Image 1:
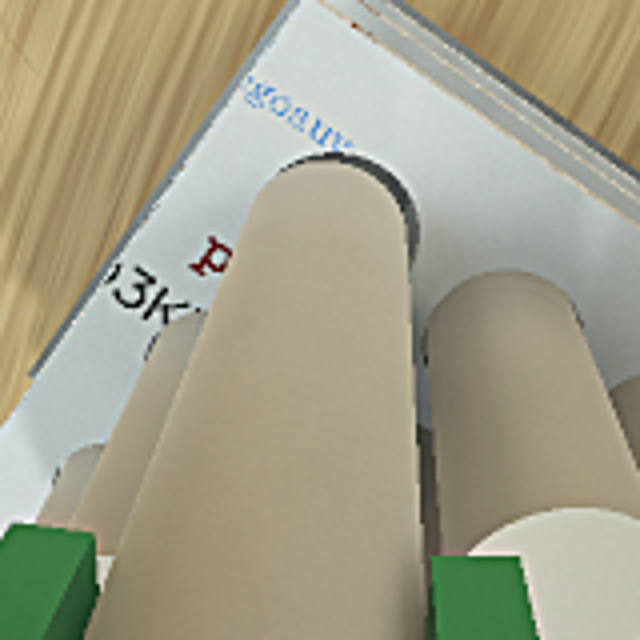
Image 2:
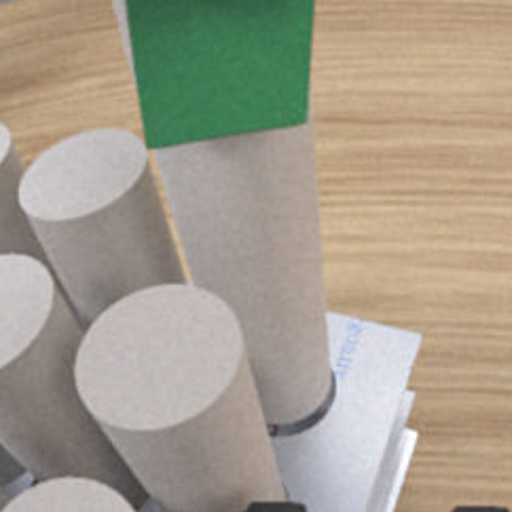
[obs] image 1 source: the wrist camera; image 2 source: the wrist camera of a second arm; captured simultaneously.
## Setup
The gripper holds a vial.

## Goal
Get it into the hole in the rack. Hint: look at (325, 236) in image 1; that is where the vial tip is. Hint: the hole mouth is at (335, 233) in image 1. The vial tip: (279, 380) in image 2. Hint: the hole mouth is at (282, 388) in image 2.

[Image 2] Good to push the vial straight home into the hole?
No. Move the vial 1.5 mm closer to the camera. Then guide it straight in.
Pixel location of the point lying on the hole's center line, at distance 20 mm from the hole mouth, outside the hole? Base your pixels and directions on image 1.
(328, 283)
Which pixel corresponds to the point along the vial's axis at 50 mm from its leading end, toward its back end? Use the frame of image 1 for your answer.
(299, 394)
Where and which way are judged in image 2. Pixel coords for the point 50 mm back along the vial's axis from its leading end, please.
(251, 238)
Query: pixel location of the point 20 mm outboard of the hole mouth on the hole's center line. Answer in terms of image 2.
(272, 341)
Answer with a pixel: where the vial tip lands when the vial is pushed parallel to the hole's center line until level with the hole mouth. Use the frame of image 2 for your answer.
(280, 383)
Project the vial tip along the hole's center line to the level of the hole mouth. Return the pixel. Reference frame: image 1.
(325, 233)
